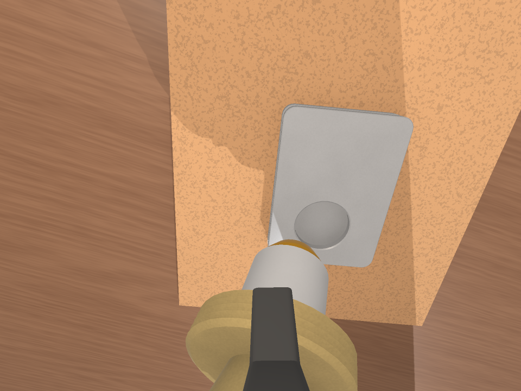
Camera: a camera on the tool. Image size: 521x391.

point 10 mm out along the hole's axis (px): (325, 236)
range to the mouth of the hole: 16.1 cm
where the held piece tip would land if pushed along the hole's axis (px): (289, 229)
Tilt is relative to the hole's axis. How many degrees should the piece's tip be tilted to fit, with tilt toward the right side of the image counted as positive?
-16°
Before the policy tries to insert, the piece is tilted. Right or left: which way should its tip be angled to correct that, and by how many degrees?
Left, 16 degrees
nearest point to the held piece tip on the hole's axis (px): (331, 253)
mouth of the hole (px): (322, 226)
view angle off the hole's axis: 32°
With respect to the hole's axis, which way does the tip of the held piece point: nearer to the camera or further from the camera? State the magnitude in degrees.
6° nearer
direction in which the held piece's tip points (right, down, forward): [0.27, -0.54, 0.80]
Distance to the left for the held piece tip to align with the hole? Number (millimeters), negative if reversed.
-18
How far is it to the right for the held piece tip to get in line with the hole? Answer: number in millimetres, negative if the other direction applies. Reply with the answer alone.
+18
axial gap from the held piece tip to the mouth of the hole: 26 mm
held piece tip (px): (293, 256)
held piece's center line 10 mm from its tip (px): (289, 272)
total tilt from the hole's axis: 17°
